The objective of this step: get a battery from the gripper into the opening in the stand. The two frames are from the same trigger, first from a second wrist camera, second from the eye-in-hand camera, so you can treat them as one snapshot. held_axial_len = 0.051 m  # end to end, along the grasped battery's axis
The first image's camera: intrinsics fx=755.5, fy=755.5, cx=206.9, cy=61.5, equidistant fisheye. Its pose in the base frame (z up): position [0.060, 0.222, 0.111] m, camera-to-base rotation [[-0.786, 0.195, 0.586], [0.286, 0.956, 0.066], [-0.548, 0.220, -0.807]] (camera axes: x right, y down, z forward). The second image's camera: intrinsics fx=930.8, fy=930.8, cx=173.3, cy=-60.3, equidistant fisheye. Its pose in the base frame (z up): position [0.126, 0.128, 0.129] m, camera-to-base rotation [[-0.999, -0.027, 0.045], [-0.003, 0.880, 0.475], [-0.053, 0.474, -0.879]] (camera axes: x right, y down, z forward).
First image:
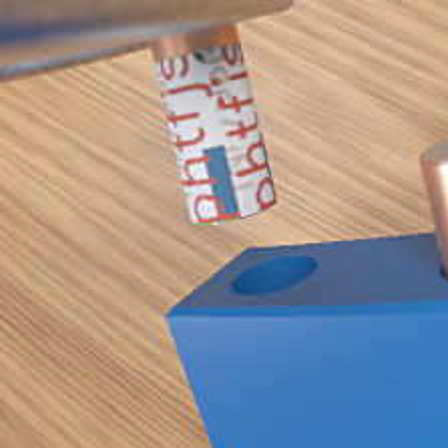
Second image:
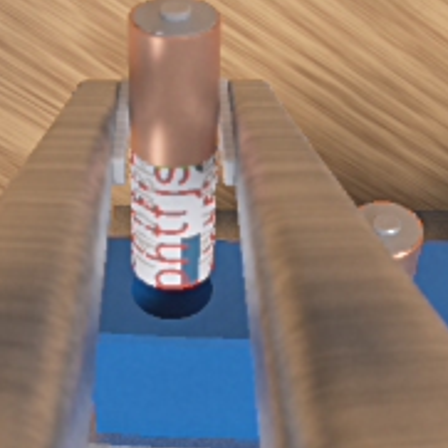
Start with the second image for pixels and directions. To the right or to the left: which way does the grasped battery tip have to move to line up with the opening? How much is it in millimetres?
Left, 0.1 mm
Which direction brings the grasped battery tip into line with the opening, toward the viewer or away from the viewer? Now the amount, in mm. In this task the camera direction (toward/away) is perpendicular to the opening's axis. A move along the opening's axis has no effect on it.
Away, 6.1 mm
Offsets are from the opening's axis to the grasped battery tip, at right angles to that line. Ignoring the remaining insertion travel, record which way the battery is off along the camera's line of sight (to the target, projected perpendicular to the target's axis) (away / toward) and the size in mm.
Toward, 6.1 mm
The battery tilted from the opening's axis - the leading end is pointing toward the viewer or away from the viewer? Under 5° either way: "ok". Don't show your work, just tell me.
Toward
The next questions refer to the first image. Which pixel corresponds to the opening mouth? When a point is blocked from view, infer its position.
(273, 274)
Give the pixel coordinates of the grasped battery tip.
(234, 212)
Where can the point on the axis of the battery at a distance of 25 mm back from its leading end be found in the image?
(199, 63)
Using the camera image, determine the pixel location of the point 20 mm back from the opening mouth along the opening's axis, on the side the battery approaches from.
(242, 168)
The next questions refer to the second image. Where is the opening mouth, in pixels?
(171, 288)
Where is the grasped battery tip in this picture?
(172, 263)
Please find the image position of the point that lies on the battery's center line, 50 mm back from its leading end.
(174, 14)
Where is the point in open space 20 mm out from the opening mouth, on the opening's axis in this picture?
(172, 217)
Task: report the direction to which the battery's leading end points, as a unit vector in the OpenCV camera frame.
[-0.01, 0.93, 0.38]
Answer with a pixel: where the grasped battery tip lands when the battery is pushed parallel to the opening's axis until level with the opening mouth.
(172, 312)
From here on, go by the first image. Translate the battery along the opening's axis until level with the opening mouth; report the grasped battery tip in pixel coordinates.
(258, 290)
